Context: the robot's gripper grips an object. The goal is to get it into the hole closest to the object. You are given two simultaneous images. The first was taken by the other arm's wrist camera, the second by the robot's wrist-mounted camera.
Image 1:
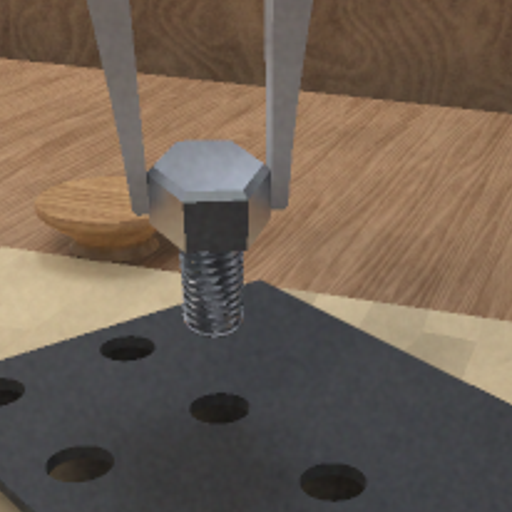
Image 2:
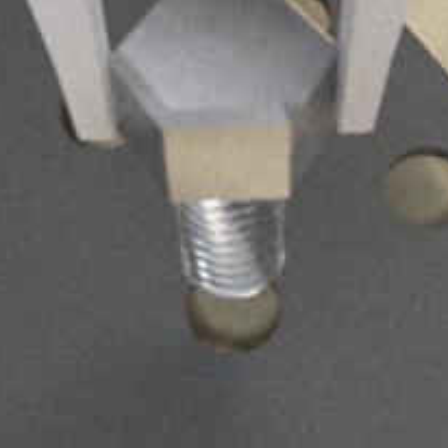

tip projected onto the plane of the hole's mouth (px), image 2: [234, 314]
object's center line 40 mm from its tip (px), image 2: [224, 67]
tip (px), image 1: [213, 320]
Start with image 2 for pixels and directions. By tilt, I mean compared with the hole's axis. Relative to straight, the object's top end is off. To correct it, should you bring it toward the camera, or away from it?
toward
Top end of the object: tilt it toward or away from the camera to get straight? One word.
toward
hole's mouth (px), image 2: [233, 306]
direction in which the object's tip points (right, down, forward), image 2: [0.01, 0.67, 0.74]
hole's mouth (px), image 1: [219, 408]
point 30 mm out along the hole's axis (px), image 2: [231, 238]
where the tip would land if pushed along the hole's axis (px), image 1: [219, 405]
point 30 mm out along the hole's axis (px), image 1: [213, 307]
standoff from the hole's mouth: 26 mm
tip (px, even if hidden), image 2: [232, 257]
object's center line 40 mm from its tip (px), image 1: [209, 181]
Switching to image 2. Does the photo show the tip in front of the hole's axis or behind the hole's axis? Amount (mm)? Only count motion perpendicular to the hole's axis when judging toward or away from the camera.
in front, 1 mm
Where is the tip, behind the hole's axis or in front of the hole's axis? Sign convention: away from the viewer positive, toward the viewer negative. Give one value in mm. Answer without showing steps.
-1
